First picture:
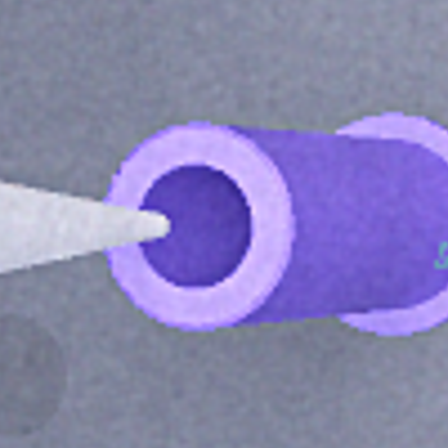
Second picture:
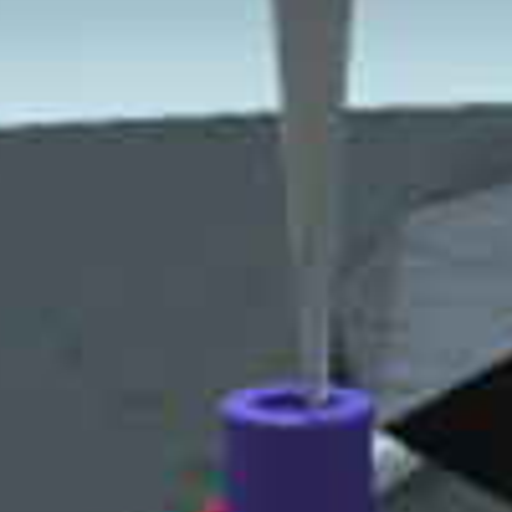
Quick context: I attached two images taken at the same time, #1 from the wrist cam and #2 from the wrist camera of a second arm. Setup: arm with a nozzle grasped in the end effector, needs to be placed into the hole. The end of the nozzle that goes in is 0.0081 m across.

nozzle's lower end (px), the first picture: (158, 225)
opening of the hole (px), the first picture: (194, 226)
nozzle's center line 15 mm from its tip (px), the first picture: (65, 226)
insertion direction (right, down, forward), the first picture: [0.32, 0.01, 0.95]
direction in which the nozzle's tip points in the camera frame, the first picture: [0.32, 0.01, 0.95]
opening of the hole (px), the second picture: (296, 401)
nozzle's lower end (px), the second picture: (317, 404)
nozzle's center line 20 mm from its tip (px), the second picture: (314, 185)
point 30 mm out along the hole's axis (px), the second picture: (291, 74)
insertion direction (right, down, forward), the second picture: [0.00, 0.96, 0.29]
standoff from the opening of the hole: 0 mm
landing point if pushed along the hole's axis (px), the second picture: (317, 405)
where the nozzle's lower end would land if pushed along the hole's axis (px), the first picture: (159, 225)

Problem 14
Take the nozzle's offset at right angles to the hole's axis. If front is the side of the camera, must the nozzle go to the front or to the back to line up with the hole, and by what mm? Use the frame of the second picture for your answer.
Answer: To the back, 2 mm.

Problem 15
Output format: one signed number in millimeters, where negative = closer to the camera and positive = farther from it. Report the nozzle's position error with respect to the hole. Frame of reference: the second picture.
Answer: -2

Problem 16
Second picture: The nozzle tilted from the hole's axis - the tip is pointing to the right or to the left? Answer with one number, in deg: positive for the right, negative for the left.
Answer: 0

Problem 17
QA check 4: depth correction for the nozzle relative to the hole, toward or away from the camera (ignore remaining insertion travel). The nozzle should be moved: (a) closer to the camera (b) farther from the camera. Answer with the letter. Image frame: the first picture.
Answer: a

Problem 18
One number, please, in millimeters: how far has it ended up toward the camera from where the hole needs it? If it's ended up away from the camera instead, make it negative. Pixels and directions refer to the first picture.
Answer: -3 mm
